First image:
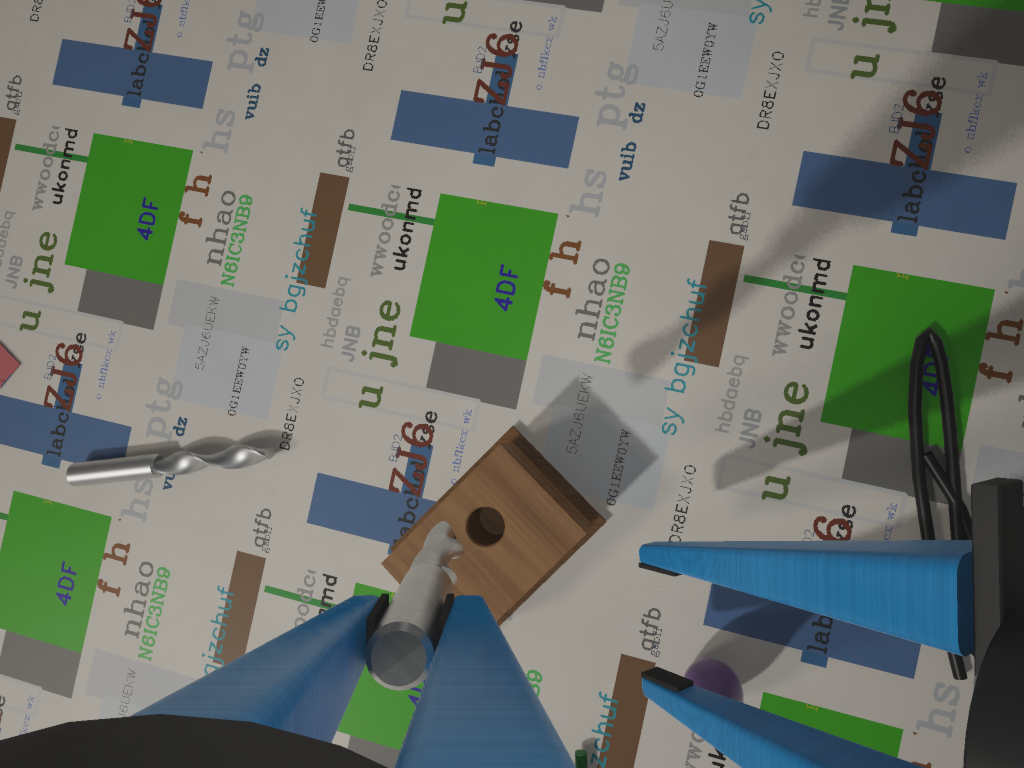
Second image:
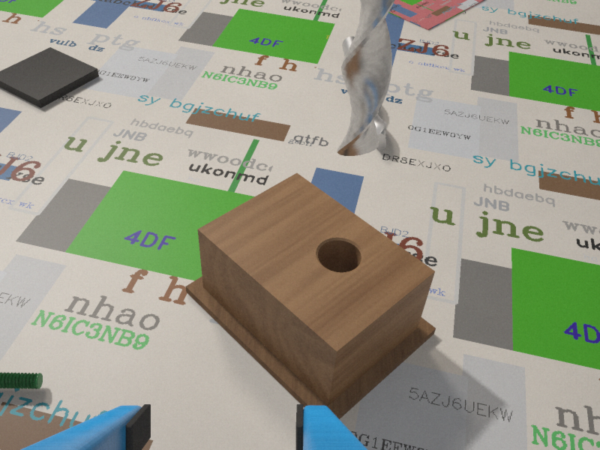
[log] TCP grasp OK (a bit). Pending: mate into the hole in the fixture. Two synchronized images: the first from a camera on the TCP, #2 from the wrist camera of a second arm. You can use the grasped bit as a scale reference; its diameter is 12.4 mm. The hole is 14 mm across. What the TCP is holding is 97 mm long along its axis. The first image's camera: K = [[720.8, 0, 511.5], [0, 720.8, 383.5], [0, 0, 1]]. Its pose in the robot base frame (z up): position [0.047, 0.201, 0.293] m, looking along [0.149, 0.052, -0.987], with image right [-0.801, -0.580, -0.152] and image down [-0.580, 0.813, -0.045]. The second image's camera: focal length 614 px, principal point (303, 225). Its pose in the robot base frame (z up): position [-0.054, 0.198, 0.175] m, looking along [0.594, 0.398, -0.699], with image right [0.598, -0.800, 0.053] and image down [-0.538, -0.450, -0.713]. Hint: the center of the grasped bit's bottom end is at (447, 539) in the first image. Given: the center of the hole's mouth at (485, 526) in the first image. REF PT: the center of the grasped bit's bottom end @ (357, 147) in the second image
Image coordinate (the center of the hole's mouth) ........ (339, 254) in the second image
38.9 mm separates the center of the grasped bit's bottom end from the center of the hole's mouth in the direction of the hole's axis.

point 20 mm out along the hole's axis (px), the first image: (474, 535)
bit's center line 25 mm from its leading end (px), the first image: (439, 559)
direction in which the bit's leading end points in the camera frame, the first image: [0.00, 0.00, 1.00]
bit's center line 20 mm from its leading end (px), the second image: (363, 92)
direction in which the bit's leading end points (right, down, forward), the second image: [-0.01, 0.60, 0.80]
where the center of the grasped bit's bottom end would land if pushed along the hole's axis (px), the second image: (344, 244)
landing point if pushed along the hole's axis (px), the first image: (473, 521)
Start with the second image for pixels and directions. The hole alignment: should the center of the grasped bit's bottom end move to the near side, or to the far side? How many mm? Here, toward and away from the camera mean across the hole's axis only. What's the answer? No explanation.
4.8 mm to the near side
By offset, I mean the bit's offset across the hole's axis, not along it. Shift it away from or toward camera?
Toward
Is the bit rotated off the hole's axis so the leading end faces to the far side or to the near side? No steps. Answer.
far side
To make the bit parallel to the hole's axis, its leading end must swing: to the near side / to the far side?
near side
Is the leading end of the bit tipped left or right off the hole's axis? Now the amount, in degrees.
1.4° right
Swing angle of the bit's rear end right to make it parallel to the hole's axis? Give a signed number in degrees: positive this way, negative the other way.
1.4
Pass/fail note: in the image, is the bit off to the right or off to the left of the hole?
Off to the right
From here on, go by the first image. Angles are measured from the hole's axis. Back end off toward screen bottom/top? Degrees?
Toward screen bottom, 2.6°
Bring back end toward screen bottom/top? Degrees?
Toward screen top, 2.6°
